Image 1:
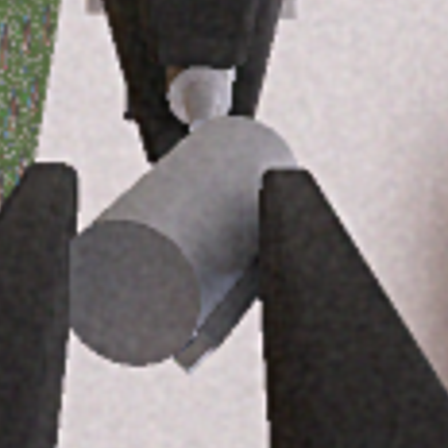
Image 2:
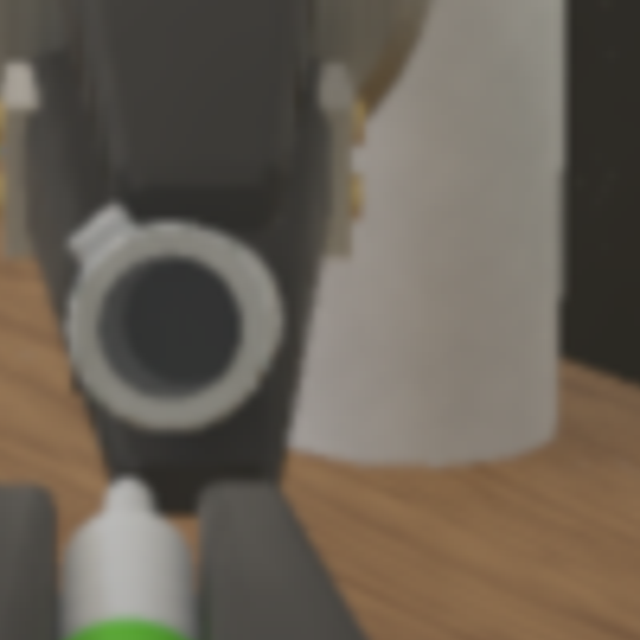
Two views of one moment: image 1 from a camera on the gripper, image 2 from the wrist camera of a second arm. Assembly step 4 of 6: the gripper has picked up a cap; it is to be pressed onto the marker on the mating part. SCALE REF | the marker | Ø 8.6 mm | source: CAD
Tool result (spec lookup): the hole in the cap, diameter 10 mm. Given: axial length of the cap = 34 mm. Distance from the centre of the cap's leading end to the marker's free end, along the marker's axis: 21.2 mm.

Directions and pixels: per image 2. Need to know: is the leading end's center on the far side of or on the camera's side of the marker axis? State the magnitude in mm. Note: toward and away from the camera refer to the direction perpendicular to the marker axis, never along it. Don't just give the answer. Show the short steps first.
Image 2: leading end at (170, 327), marker at (128, 500)
Image 1: leading end at (238, 177), marker at (201, 129)
Let g be the gap along the axis, d the offset away from image 2's camera, and s the offset to the right in image 2
s ≈ 2.9 mm
In image 2 it looks 11.6 mm out along the axis: 0.38 g - 0.92 d + 0.02 s = 11.6
In image 1 it looks 3.9 mm across the axis (right is positive): -1.0 d + 0.06 s = 3.9
Solving: g = 21.4 mm, d = -3.7 mm
Final answer: 3.7 mm to the camera's side
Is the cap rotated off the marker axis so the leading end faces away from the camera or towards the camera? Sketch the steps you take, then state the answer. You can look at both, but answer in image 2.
Leading end at (170, 327)
30 mm back along its center line: (188, 319)
If it were straight, that would be at (165, 194)
The difference has a component of 118.9 px away from the camera
At about 12.43 px/mm, that's 118.9 / 12.43 = 9.6 mm
Its tail end leans asin(9.6 / 30) = 19° that way, so its leading end points towards the camera
Final answer: towards
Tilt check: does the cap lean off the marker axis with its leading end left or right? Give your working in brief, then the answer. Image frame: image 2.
Leading end at (170, 327)
30 mm back along its center line: (188, 319)
If it were straight, that would be at (165, 194)
The difference has a component of 21.3 px right
At about 13.08 px/mm, that's 21.3 / 13.08 = 1.6 mm
Its tail end leans asin(1.6 / 30) = 3° that way, so its leading end points left
Final answer: left
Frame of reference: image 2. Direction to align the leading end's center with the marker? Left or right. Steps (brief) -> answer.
Leading end at (170, 327), marker at (128, 500)
Gap along the axis ≈ 21.2 mm
Pushed straight on, it lands at (174, 443)
Its miss has a component of 47.4 px right
Scale that way ≈ 16.25 px/mm
Offset = 47.4 / 16.25 = 2.9 mm
Final answer: left
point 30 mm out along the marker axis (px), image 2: (128, 335)
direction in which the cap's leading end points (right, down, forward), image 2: [-0.06, -0.06, -1.00]
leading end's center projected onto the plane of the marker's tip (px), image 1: (234, 106)
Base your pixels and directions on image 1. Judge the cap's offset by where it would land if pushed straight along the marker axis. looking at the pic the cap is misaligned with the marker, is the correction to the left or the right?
to the left
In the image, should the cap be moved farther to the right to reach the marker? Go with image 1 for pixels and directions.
No
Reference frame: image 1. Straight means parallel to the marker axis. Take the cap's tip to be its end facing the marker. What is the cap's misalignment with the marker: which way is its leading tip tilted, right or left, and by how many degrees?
Right, 18 degrees
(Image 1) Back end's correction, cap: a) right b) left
a
